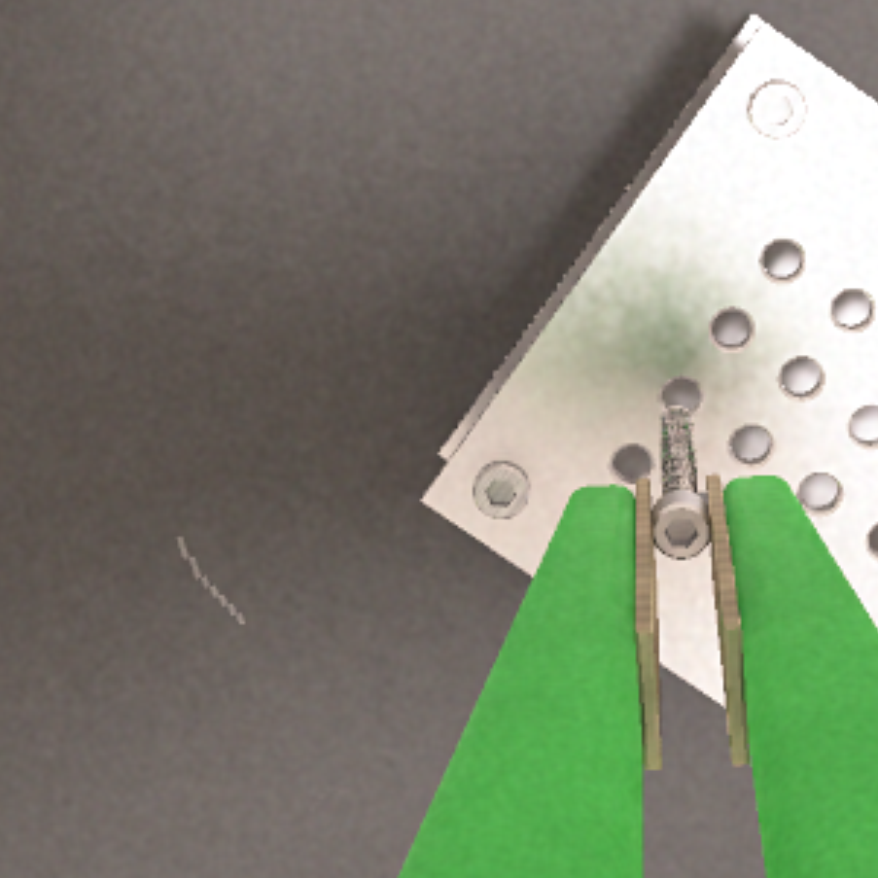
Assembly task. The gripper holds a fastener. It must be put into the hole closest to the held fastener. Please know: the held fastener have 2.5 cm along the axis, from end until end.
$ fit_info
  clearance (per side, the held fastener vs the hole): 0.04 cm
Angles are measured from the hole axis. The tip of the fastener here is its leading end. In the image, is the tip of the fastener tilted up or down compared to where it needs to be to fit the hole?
up

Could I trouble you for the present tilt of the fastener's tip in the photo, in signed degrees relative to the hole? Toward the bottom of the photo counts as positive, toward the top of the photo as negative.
-4°

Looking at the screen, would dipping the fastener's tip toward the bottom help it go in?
Yes
